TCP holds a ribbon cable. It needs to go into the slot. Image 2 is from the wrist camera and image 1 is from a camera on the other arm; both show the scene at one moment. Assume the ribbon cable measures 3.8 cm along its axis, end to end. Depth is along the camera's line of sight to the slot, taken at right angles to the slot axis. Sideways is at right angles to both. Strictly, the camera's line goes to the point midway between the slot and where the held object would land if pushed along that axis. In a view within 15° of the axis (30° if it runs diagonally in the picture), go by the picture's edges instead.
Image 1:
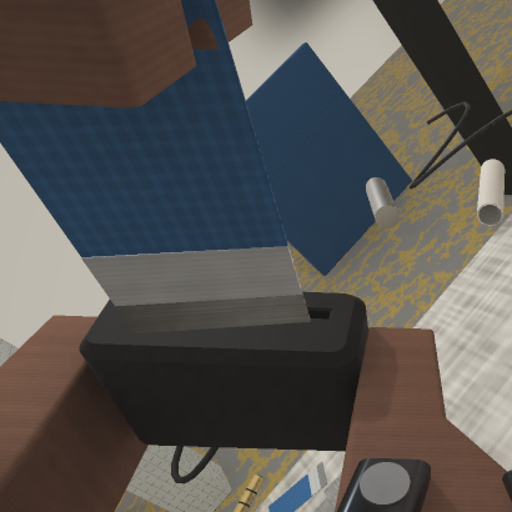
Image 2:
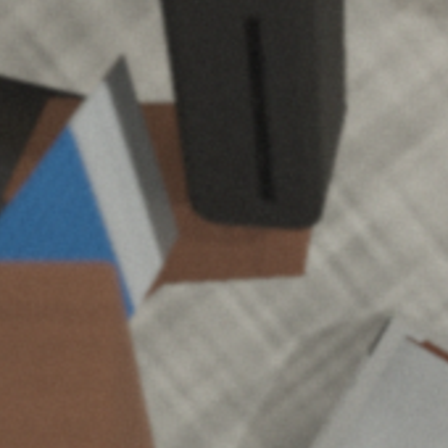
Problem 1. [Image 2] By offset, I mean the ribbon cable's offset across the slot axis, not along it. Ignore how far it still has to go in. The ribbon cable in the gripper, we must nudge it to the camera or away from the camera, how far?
To the camera, 3.4 mm.
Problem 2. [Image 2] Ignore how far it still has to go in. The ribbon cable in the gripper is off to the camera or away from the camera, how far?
Away from the camera, 3.4 mm.
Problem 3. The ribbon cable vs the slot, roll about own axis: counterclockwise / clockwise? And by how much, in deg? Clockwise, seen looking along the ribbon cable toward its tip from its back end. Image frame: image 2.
Counterclockwise, 7 deg
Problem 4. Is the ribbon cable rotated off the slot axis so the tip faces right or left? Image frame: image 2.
Right
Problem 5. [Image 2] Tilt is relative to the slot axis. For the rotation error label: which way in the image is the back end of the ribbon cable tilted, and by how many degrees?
Left, 6°
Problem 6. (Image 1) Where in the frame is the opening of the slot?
(252, 310)
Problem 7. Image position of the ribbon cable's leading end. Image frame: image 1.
(223, 326)
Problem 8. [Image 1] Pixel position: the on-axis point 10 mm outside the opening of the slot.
(228, 238)
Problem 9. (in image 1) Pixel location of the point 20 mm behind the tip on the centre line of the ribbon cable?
(133, 144)
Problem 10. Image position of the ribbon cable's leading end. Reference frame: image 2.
(151, 150)
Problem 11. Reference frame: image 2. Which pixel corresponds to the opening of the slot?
(258, 117)
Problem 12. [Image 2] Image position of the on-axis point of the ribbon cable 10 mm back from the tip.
(103, 224)
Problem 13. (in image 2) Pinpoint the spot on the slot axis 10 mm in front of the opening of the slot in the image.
(235, 189)
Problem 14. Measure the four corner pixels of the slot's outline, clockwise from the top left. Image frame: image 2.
(242, 19), (258, 20), (273, 204), (259, 203)
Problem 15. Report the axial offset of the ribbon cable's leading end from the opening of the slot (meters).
0.0050 m
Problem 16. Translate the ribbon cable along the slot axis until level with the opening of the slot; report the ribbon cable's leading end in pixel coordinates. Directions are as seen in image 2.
(165, 115)
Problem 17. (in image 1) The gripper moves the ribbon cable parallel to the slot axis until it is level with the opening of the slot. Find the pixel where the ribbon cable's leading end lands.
(236, 360)
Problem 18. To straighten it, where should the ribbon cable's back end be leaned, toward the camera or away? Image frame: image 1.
It should be leaned away from the camera.
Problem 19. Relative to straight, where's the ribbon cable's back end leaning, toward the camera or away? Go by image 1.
It's leaning toward the camera.
